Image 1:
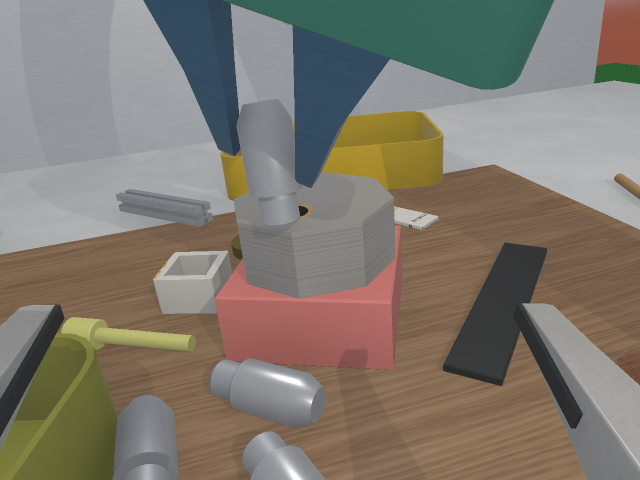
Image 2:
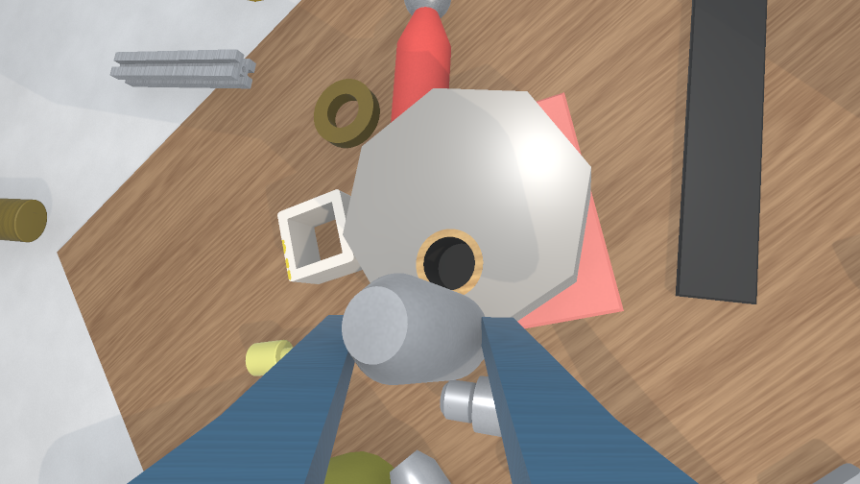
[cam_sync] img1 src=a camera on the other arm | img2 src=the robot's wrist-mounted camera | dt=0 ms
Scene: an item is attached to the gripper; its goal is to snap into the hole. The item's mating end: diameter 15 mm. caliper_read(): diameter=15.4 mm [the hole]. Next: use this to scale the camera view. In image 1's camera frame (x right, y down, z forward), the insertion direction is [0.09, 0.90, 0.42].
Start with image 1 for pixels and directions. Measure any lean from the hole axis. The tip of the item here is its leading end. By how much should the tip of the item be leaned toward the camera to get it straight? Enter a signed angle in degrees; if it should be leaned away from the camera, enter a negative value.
-8°

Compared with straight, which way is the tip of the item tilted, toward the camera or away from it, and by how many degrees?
Toward the camera, 8°

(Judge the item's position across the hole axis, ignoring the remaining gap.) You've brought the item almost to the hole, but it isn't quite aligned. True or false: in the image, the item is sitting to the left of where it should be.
True

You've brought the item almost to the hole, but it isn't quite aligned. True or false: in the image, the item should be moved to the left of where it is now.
False

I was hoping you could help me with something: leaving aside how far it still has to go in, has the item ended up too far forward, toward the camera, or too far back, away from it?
forward

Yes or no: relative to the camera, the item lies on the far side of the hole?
No

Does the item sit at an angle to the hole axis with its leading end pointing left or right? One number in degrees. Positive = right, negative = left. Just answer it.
3
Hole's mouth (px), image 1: x=290, y=212
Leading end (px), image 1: x=282, y=224
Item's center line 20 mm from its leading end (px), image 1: x=273, y=175
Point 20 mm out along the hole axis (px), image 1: x=285, y=168
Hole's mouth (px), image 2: x=448, y=263
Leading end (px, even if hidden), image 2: x=467, y=338
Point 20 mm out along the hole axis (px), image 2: x=425, y=255
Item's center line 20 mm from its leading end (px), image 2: x=437, y=333
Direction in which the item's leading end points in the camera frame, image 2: [0.42, 0.25, 0.87]
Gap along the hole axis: 3.4 mm
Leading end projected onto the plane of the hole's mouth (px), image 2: x=471, y=337
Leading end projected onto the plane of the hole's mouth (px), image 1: x=283, y=232
